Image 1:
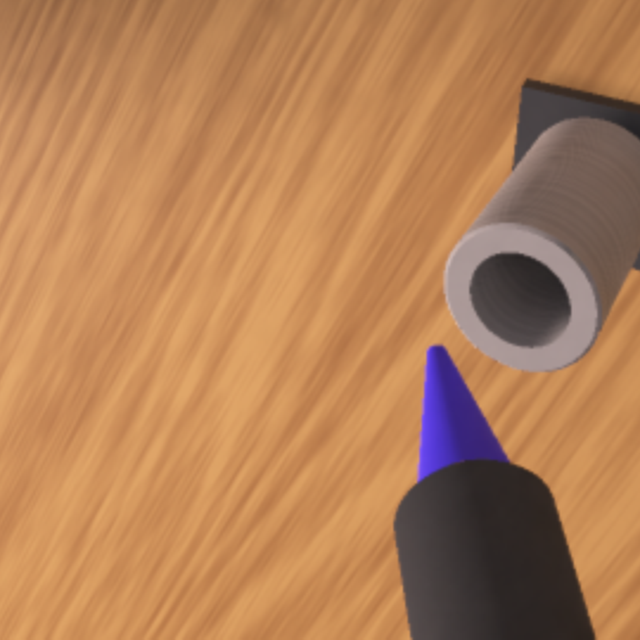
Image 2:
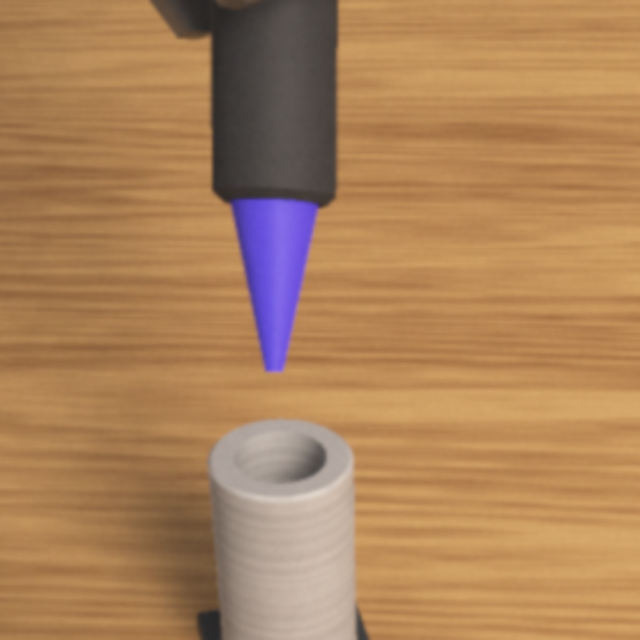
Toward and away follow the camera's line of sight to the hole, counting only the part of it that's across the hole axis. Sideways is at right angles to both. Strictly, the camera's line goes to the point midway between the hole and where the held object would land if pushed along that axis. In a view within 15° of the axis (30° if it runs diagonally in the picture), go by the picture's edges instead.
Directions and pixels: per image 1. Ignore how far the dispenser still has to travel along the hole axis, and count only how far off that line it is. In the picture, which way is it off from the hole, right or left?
left

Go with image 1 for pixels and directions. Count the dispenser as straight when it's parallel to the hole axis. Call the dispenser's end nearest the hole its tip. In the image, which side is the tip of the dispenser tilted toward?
Left

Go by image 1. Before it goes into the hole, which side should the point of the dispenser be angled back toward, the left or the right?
It should be angled back toward the right.

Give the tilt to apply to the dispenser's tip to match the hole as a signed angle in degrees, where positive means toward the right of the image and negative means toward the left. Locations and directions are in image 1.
+31.3°
